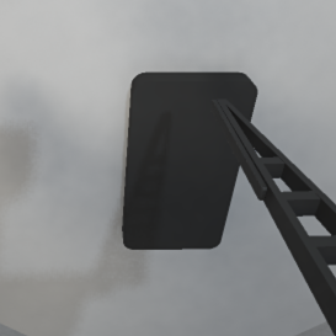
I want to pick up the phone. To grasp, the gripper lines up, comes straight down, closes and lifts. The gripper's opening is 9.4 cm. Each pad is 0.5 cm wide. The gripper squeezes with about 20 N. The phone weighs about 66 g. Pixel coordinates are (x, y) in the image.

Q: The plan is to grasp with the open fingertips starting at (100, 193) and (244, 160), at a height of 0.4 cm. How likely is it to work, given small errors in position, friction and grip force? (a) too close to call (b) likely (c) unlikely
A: b
